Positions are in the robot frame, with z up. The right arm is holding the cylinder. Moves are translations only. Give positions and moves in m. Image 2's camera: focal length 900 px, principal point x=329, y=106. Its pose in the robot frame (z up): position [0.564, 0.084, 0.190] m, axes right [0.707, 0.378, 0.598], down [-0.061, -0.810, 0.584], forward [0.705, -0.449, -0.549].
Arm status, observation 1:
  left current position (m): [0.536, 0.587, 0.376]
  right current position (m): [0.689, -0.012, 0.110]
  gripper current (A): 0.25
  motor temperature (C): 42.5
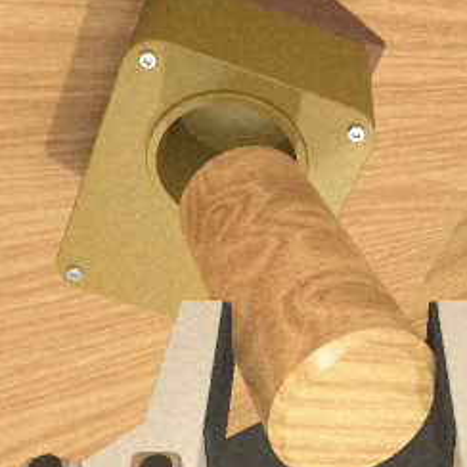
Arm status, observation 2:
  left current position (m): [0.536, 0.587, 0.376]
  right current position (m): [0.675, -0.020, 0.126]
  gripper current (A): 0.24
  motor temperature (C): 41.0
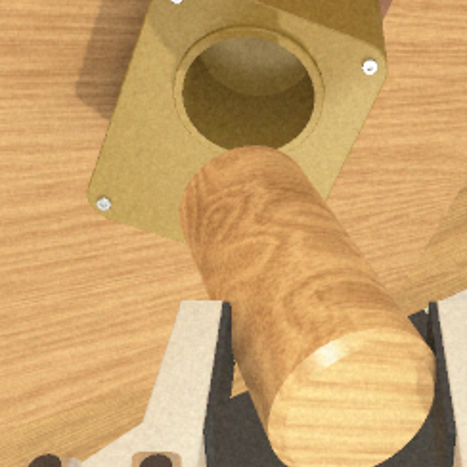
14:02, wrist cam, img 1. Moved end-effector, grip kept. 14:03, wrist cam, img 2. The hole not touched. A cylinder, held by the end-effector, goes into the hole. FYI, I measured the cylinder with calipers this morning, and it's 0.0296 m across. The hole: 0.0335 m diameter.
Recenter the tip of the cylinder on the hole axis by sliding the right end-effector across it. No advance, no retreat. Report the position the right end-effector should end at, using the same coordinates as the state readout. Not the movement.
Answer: [0.672, -0.014, 0.124]
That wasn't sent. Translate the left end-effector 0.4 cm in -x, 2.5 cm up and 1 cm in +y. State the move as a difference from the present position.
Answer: [-0.004, 0.010, 0.025]
